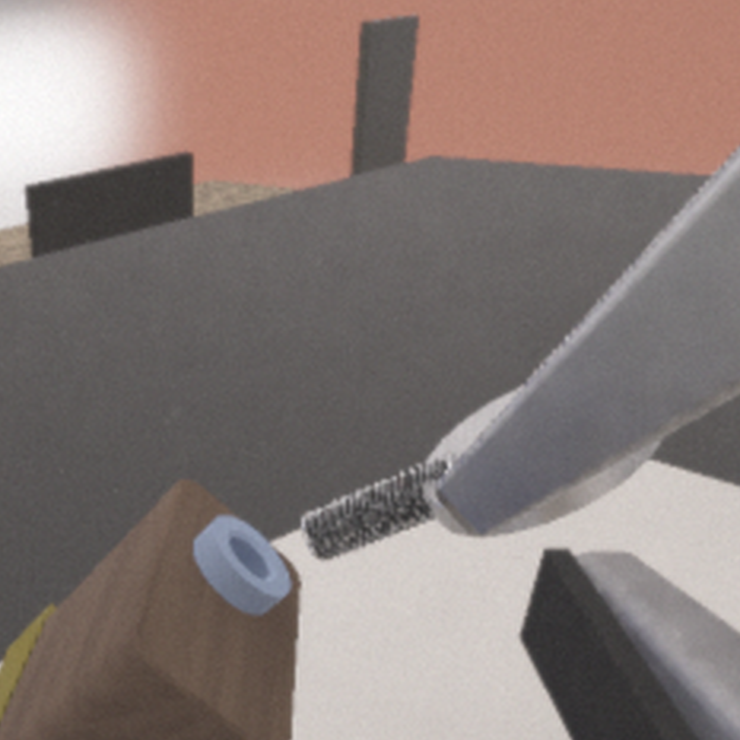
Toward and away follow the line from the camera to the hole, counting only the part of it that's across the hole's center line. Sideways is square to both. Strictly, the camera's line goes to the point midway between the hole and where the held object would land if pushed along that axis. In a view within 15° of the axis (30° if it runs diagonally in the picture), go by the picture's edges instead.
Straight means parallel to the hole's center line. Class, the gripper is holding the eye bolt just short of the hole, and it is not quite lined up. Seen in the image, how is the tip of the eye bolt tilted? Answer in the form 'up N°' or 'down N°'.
up 19°

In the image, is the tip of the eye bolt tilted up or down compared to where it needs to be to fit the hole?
up

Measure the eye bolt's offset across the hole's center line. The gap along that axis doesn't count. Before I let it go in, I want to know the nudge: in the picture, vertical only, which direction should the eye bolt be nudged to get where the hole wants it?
Up

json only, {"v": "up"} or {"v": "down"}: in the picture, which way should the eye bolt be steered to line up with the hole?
{"v": "up"}

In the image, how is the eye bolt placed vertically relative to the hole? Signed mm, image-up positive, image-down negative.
-5.3 mm

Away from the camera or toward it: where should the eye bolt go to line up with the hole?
Away from it

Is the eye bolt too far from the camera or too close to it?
Too close to the camera, by 3.1 mm.
